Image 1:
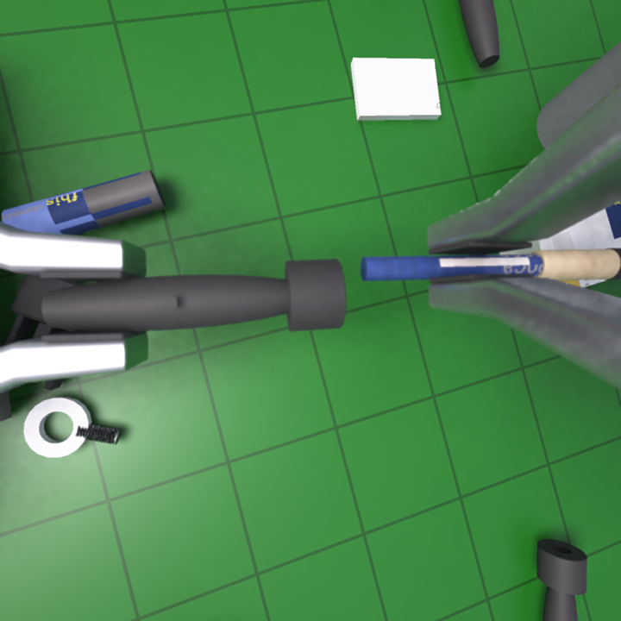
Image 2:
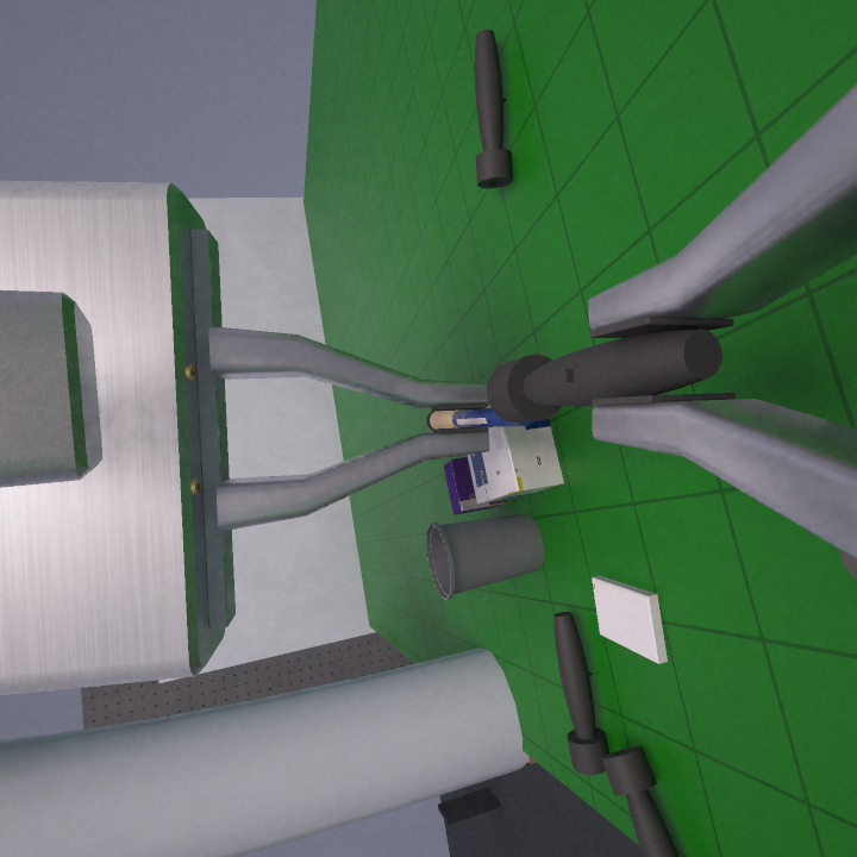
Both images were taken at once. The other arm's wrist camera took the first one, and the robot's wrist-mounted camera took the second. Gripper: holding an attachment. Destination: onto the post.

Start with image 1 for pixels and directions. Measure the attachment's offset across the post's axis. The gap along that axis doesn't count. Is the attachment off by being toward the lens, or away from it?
Toward the lens, 8.1 mm.

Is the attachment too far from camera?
No

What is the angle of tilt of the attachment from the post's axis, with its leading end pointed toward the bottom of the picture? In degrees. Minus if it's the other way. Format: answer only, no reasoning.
-1

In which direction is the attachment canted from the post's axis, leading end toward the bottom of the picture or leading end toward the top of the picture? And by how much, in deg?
1 degree up

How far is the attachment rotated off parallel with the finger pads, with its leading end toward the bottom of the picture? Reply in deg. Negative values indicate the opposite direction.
-2
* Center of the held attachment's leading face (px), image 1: (338, 293)
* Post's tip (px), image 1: (363, 269)
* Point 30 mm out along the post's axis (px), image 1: (251, 271)
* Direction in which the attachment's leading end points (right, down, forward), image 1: [0.99, -0.06, 0.13]
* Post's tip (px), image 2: (524, 415)
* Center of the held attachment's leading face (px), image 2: (514, 392)
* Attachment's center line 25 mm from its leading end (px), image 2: (564, 382)
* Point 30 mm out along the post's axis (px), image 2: (584, 411)
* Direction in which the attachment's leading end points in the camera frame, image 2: [-0.33, 0.03, 0.94]
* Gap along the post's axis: 8.7 mm
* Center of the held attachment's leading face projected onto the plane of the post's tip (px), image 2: (500, 394)
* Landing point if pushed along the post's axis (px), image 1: (372, 292)
